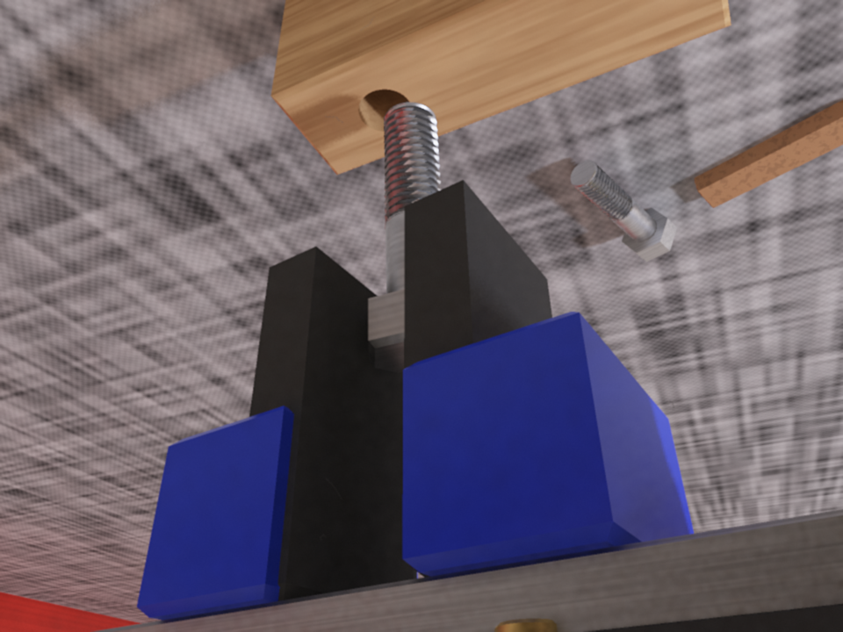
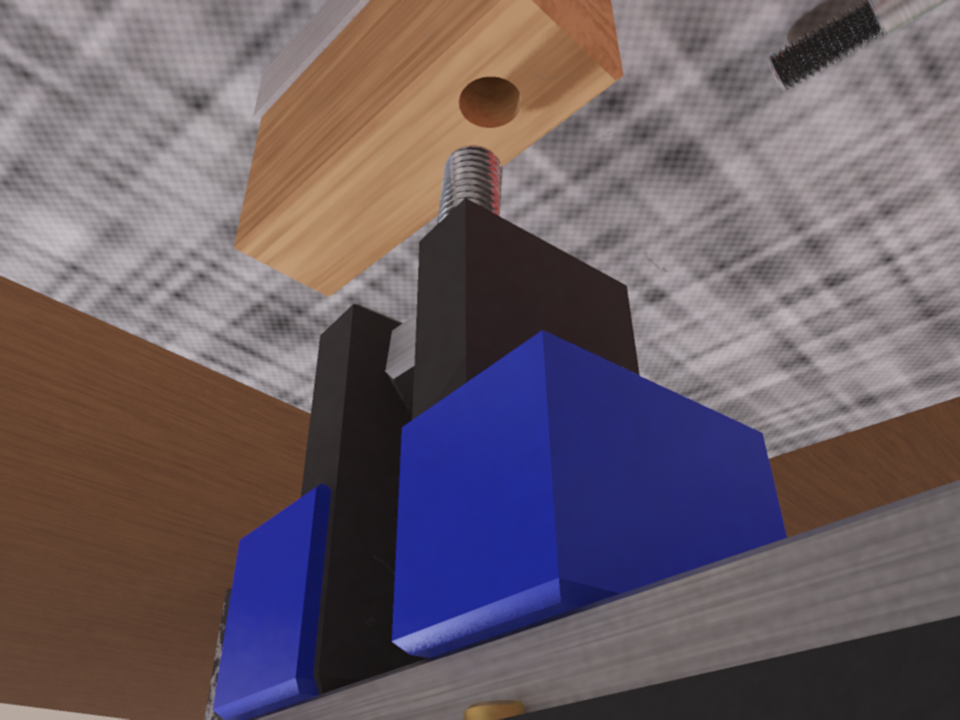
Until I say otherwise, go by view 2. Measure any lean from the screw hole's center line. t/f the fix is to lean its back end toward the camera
false
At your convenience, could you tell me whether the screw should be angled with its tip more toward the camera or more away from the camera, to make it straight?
Toward
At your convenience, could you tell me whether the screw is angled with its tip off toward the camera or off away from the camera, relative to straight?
Away
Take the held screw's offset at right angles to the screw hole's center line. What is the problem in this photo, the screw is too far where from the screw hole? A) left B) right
A
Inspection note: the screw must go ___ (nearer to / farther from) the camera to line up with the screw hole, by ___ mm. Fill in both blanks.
Nearer to, 5 mm
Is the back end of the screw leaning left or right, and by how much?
Left, 3.5°
